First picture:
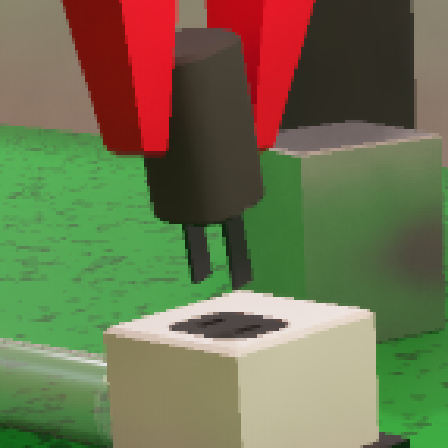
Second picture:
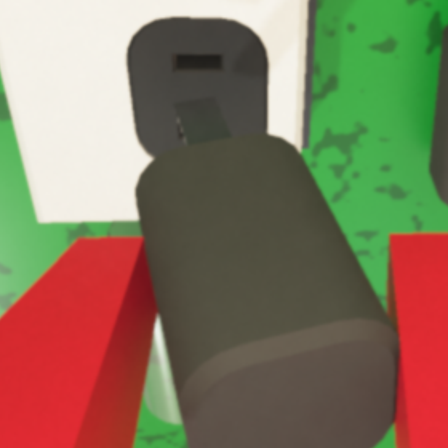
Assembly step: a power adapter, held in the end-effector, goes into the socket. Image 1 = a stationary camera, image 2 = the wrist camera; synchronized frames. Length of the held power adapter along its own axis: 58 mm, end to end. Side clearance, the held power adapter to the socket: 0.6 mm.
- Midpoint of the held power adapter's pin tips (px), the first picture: (222, 282)
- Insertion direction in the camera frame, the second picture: [-0.13, -0.67, 0.73]
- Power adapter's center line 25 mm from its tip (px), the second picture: (234, 232)
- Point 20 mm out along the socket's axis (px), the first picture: (223, 242)
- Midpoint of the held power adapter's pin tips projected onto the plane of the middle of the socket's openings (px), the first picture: (225, 324)
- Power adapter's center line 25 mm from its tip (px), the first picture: (205, 182)
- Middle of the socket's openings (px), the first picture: (228, 325)
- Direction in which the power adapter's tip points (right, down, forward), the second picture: [-0.31, -0.62, 0.72]
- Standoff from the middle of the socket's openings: 10.2 mm
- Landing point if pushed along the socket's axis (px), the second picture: (200, 105)

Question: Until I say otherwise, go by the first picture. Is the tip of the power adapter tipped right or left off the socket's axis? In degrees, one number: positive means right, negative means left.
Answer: 5.8

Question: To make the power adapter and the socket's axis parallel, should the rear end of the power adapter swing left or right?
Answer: Right
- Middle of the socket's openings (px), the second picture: (200, 98)

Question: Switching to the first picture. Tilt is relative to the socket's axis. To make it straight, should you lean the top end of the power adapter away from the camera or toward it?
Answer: away

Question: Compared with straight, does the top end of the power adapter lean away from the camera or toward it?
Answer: toward

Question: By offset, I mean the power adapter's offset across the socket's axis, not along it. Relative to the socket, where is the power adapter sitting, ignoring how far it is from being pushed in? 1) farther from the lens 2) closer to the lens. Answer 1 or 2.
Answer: 1
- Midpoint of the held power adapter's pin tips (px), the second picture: (200, 139)

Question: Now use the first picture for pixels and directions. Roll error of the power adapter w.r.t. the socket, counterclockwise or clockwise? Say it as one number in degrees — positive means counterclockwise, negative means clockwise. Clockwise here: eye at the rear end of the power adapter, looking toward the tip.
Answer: 4.8

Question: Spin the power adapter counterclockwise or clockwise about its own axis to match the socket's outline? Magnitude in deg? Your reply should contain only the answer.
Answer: 4.8 degrees clockwise

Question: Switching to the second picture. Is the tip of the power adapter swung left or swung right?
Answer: It's swung left.
